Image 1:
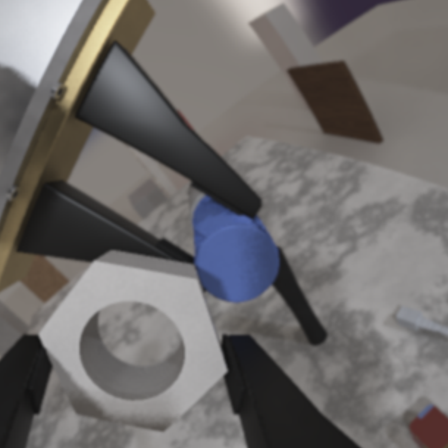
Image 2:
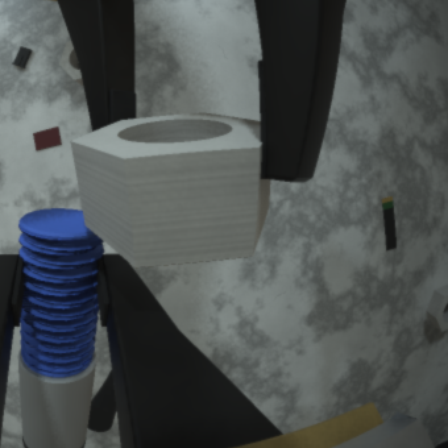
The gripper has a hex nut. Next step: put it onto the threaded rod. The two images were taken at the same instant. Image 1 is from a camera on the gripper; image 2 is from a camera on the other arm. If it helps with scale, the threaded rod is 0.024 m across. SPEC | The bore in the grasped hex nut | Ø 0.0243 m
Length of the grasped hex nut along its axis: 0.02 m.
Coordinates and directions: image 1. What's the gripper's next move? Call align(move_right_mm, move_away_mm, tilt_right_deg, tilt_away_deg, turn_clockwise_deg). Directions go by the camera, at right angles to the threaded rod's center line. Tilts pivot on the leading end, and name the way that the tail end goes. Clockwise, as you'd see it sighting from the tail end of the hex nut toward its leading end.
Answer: align(26.7, -14.9, -1, 14, 0)
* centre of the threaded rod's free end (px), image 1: (238, 266)
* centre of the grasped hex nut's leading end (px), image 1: (141, 325)
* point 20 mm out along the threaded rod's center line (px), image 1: (248, 301)
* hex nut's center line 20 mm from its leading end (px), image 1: (131, 352)
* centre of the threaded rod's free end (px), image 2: (62, 219)
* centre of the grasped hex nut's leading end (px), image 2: (180, 217)
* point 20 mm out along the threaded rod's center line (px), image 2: (65, 143)
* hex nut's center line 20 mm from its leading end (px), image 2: (174, 131)
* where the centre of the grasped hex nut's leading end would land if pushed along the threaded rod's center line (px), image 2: (176, 242)
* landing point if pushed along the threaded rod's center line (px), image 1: (143, 314)
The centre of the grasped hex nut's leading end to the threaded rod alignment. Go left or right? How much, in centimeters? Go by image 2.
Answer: left, 2.9 cm
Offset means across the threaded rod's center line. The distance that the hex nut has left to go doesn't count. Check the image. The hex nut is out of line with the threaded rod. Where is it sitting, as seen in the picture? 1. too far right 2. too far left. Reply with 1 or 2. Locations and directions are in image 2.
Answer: 1
